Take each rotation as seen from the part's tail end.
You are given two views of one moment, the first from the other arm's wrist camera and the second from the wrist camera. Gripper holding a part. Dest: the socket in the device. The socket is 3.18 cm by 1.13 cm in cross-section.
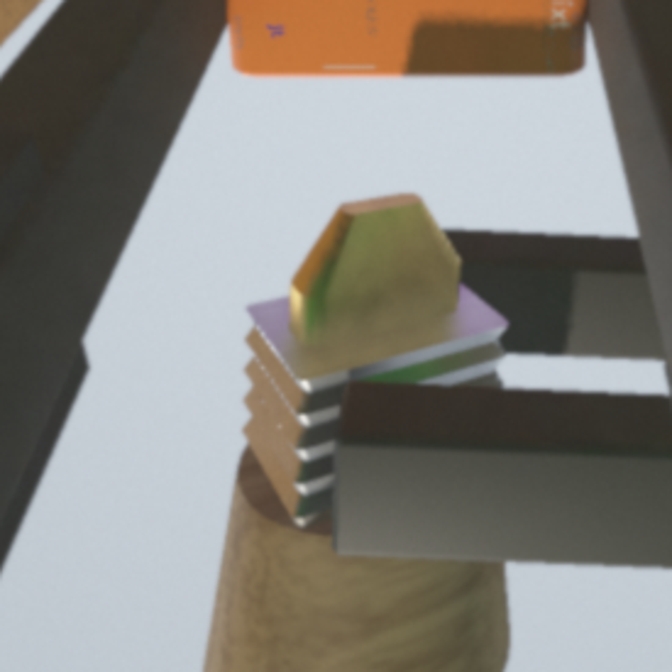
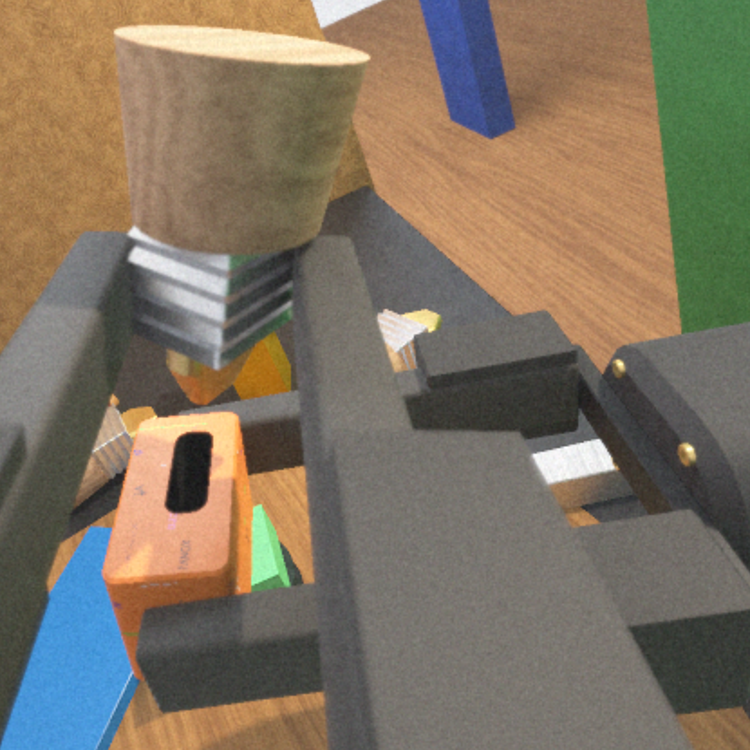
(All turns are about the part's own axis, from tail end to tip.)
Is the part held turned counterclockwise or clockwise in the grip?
clockwise
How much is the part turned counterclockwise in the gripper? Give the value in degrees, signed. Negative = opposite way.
-31
